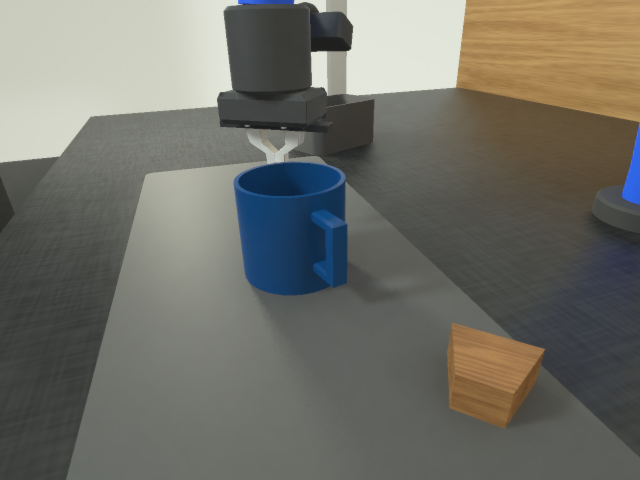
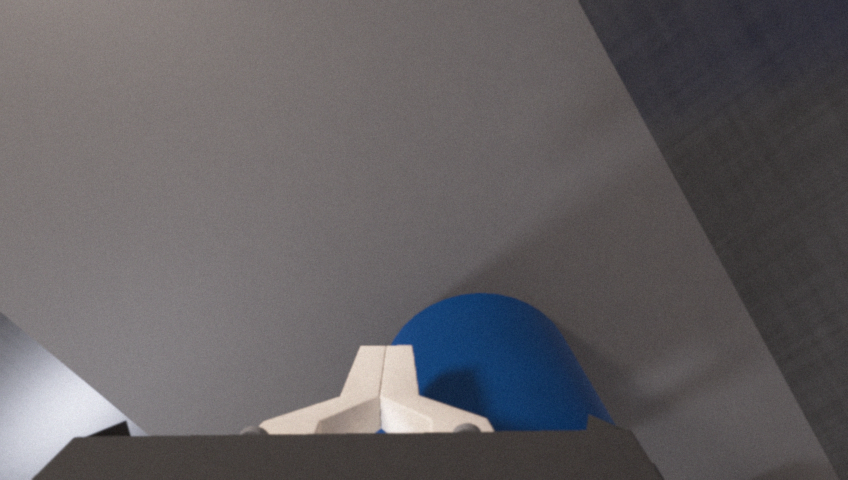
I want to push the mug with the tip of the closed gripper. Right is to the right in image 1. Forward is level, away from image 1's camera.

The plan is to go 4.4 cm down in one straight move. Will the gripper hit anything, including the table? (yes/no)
yes
